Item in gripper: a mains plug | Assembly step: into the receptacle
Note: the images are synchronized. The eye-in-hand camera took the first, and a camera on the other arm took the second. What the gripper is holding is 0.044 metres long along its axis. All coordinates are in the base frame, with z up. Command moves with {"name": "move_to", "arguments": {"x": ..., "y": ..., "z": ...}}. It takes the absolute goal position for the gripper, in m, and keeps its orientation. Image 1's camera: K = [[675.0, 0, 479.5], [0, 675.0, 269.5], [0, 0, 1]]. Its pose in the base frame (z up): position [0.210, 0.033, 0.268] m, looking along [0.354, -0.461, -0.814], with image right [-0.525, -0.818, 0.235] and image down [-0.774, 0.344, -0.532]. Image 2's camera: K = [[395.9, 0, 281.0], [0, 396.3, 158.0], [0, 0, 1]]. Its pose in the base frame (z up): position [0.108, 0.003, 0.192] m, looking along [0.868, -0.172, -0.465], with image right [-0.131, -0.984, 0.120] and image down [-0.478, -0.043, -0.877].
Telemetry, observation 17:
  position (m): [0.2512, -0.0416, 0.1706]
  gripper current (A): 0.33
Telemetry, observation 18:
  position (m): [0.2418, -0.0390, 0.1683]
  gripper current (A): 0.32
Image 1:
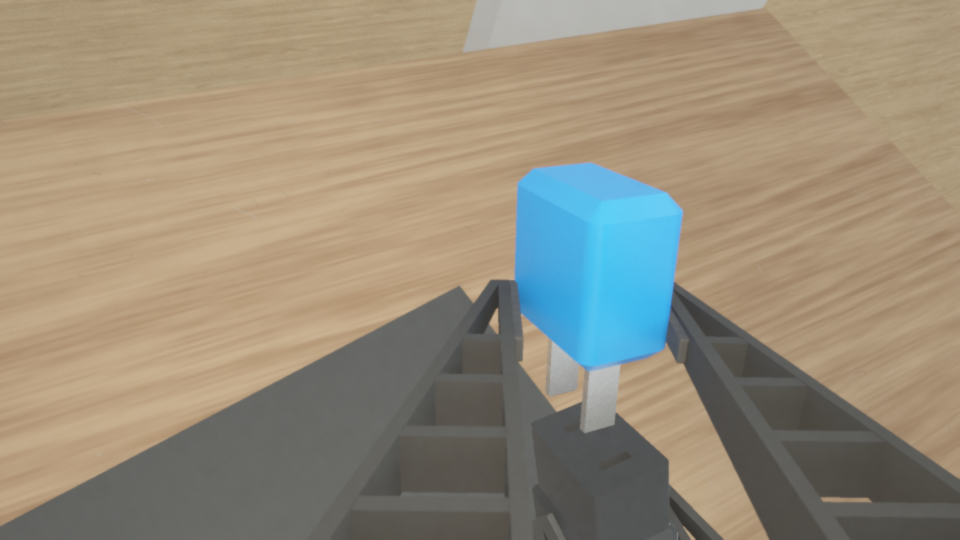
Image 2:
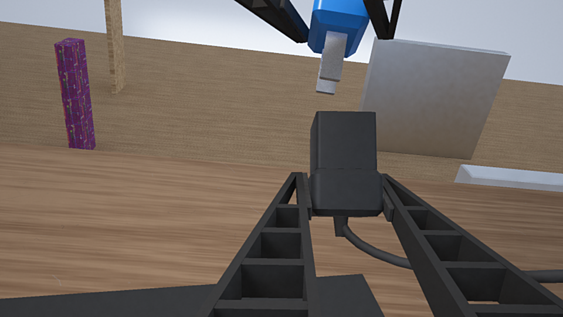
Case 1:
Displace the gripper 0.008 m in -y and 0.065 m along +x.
{"name": "move_to", "arguments": {"x": 0.3068, "y": -0.0470, "z": 0.1683}}
